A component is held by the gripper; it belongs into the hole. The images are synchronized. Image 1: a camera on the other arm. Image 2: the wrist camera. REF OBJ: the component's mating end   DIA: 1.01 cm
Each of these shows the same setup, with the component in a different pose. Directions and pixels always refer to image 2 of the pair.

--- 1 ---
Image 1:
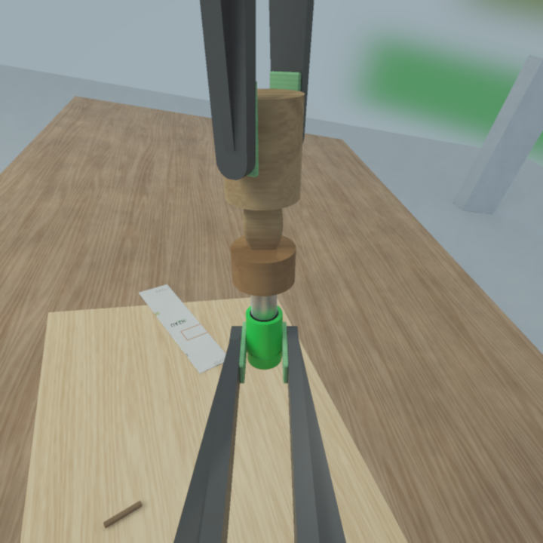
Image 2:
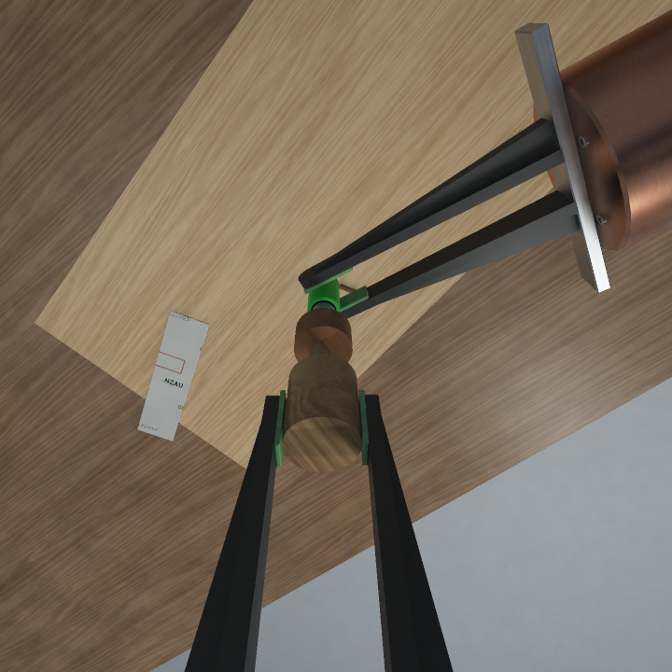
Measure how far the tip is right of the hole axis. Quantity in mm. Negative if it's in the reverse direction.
0.0
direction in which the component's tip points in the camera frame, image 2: [-0.01, -0.57, 0.82]

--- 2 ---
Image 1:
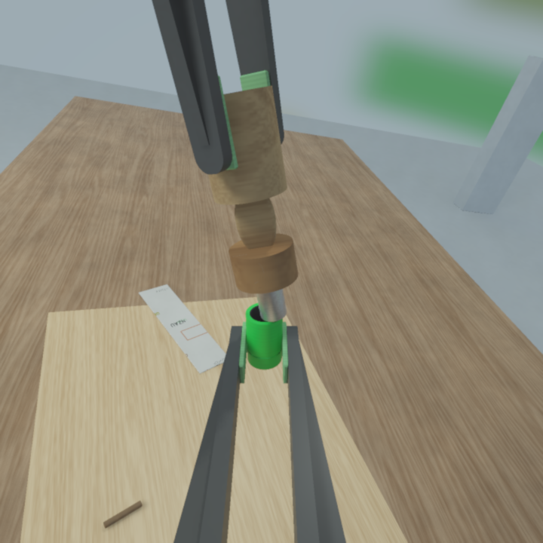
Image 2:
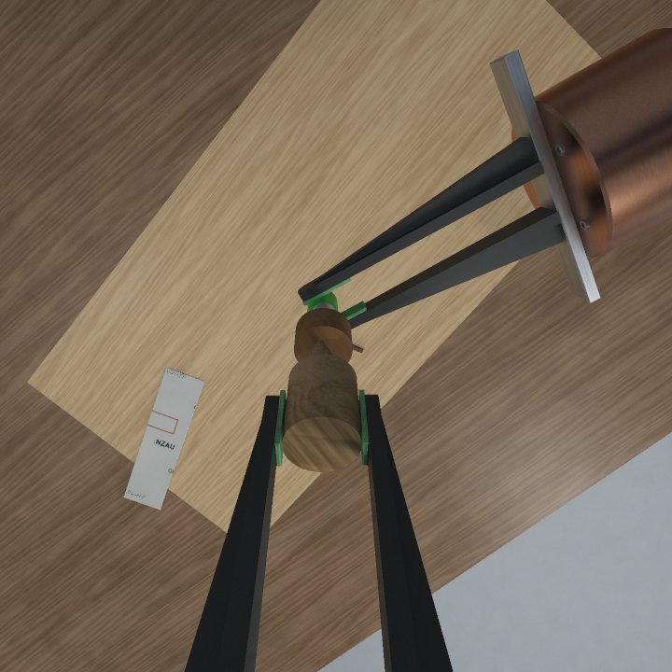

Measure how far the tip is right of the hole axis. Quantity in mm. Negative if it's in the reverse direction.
0.5
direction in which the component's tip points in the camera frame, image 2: [-0.01, -0.57, 0.82]

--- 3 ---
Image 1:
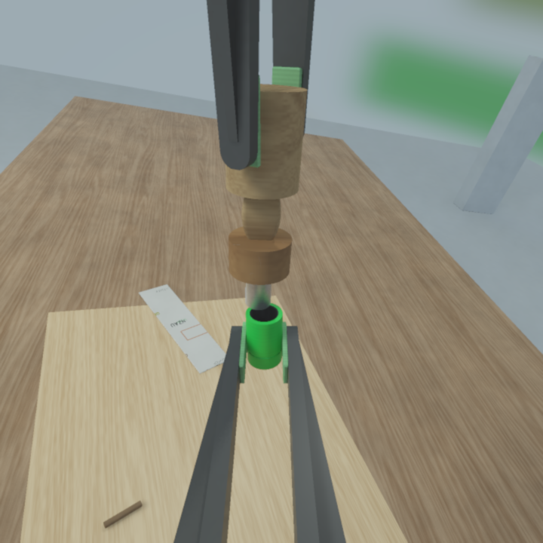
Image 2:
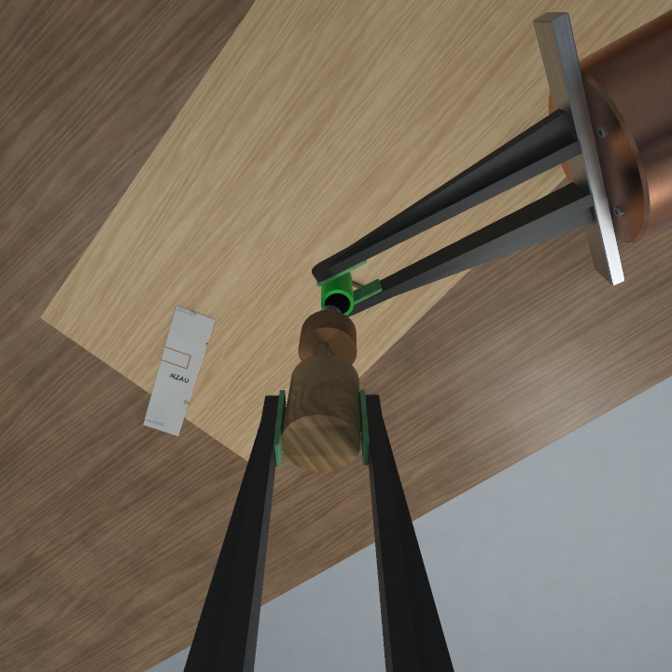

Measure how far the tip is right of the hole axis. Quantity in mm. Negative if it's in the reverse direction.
-3.3
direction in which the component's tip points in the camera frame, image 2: [0.03, -0.55, 0.84]

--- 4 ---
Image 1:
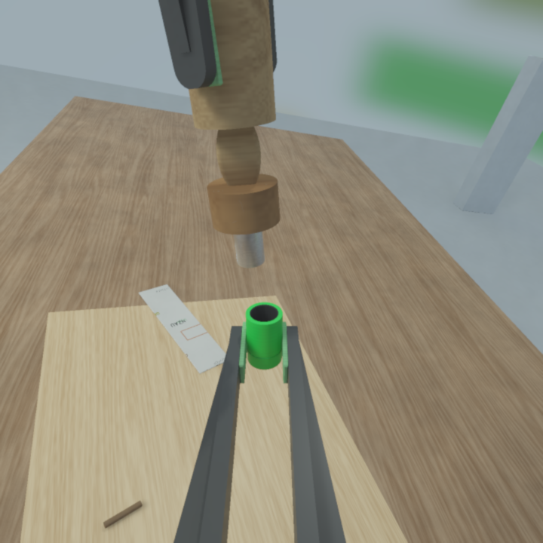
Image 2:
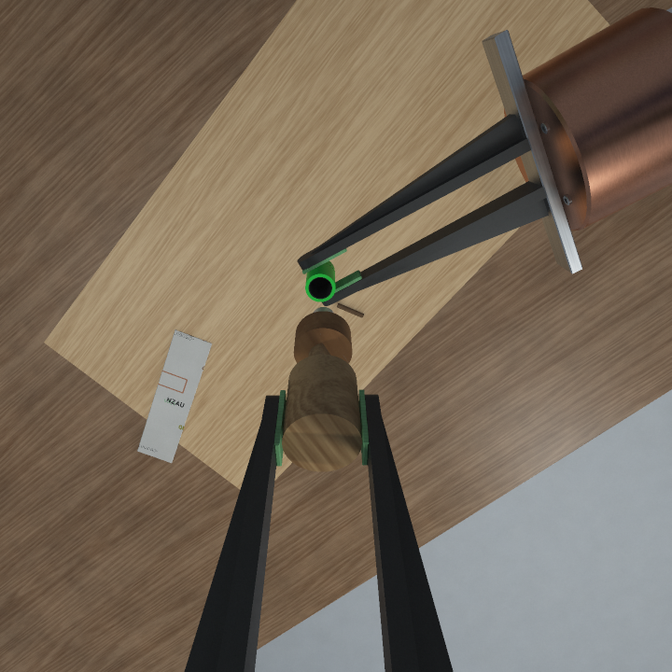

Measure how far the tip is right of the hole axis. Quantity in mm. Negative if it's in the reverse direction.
1.8
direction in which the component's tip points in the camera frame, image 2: [-0.02, -0.54, 0.84]
